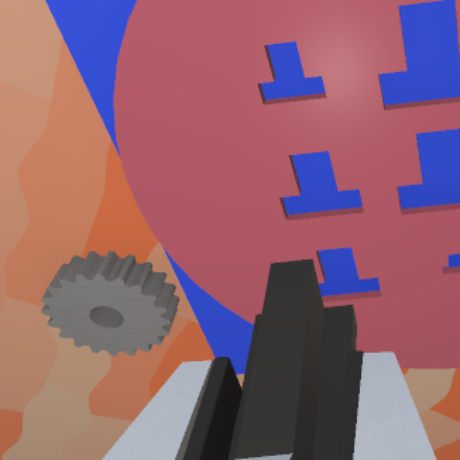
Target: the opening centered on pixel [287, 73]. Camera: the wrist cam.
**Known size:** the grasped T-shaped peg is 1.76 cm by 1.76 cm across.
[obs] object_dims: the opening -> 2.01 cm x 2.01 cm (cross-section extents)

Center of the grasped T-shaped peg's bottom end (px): (301, 293)
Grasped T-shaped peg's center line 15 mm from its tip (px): (292, 367)
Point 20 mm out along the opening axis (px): (277, 107)
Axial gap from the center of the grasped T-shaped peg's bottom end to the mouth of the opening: 87.5 mm
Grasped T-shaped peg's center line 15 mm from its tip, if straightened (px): (289, 368)
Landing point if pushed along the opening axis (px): (338, 66)
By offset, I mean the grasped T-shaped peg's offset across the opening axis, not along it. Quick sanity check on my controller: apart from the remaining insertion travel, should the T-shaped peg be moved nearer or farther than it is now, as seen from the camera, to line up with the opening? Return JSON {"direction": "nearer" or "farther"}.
{"direction": "farther"}
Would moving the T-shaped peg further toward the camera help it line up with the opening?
No
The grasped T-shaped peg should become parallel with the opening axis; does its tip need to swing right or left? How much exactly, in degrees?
2 degrees right
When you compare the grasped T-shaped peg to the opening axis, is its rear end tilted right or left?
Right
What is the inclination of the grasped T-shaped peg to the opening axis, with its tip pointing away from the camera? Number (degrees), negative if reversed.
1
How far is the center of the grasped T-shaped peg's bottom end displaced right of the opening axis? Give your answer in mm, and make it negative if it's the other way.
14.3
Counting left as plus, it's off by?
-14.3 mm
